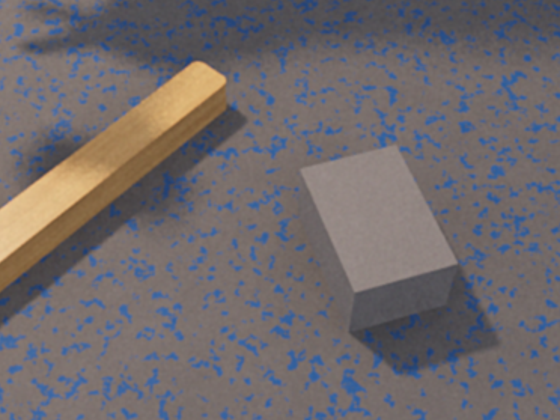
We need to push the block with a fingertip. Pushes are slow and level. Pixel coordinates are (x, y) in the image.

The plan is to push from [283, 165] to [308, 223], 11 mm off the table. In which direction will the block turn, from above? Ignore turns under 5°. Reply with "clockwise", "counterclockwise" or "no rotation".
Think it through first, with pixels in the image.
In the image, it goes mostly down.
The center of mass is at [372, 236]. Projected to the push's height, it's at [371, 246].
The push's line passes left of the center of mass.
Pushing down, left of the center of mass, turns it counterclockwise.
Answer: counterclockwise
